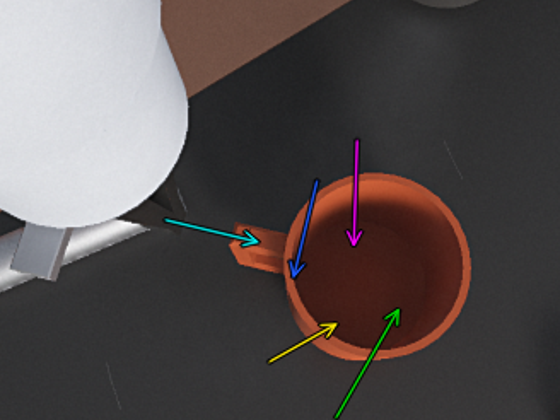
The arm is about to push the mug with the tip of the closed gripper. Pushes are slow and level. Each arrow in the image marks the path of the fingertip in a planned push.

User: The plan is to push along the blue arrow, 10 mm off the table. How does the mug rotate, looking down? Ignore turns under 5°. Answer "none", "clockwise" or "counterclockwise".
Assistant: counterclockwise
